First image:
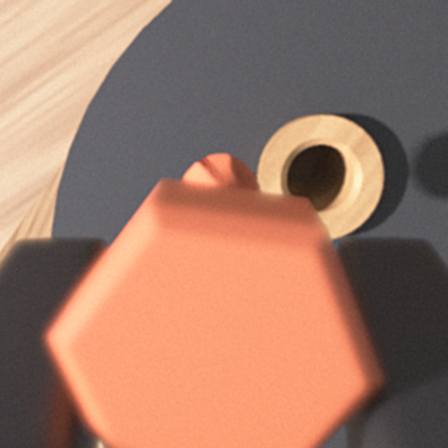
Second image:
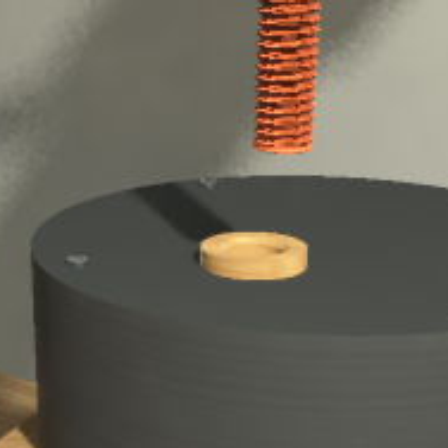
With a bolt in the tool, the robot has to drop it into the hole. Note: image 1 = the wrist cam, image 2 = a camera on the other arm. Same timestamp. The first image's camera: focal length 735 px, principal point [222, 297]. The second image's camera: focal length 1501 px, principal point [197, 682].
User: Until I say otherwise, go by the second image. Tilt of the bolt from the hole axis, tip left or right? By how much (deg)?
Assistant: 0°
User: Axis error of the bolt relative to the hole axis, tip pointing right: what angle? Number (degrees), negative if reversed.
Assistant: 0
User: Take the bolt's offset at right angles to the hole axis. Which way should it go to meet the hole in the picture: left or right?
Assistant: Left
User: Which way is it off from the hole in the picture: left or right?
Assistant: Right
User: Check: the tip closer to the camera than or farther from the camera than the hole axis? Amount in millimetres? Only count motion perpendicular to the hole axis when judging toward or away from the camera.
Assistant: closer, 17.5 mm
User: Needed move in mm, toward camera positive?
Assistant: -17.5 mm
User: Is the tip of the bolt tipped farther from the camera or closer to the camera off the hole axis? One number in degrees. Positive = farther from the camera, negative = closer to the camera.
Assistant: 0
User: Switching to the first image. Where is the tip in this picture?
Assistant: [220, 193]
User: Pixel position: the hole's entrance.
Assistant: [321, 179]
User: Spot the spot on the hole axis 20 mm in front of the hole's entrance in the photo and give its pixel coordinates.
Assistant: [337, 198]
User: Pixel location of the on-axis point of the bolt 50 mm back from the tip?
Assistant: [218, 290]
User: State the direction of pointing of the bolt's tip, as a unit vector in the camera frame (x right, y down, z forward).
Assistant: [0.00, -0.30, 0.96]
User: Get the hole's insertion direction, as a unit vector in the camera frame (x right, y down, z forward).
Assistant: [0.00, -0.30, 0.96]
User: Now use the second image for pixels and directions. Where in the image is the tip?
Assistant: [282, 147]
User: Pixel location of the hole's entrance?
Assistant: [254, 246]
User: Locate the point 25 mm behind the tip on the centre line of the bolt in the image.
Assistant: [288, 5]
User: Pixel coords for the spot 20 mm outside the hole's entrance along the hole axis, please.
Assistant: [257, 147]
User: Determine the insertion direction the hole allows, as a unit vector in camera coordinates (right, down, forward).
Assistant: [-0.02, 0.85, 0.52]
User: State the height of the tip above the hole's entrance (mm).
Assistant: 23.7 mm
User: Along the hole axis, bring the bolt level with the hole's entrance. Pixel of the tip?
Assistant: [277, 270]
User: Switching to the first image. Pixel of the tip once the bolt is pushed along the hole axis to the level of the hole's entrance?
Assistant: [220, 172]
